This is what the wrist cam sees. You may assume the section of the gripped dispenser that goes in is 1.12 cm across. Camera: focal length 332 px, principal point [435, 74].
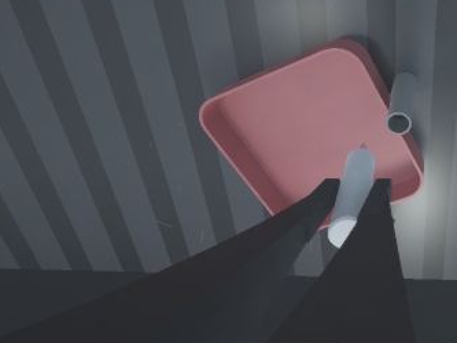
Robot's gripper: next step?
Tilt the gripped dispenser's rear end 4° left and 8° to the far side, pivoting on its tip. Move the gripped dispenser 18.3 mm right and 14.3 mm to the near side. Then slide it straight in.
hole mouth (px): [398, 123]
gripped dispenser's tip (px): [363, 144]
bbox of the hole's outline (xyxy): [387, 114, 409, 133]
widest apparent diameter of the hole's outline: 22 px
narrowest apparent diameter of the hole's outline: 19 px
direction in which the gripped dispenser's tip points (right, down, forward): [-0.12, -0.26, 0.96]
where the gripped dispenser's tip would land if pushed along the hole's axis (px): [366, 135]
